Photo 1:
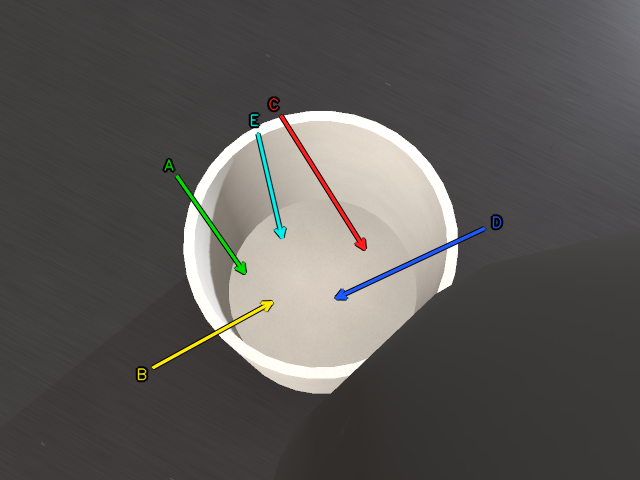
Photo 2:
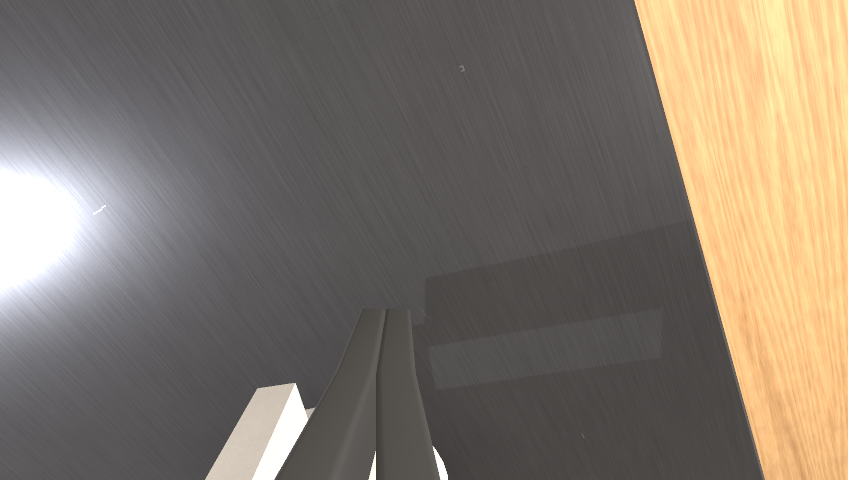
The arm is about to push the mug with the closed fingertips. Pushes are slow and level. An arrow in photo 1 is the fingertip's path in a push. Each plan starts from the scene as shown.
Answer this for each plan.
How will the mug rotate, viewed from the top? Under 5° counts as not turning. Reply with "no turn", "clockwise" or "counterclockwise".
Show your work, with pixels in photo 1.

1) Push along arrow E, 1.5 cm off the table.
Center of mass: (332, 284)
Path: (258, 134) to (281, 237)
Looking along the push, its line passes 1.5 cm right of the center of mass.
Pushing on the right turns it counterclockwise.
Answer: counterclockwise

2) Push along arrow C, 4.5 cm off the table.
Center of mass: (332, 284)
Path: (281, 116) to (364, 248)
Looking along the push, its line passes 1.7 cm left of the center of mass.
Pushing on the left turns it clockwise.
Answer: clockwise
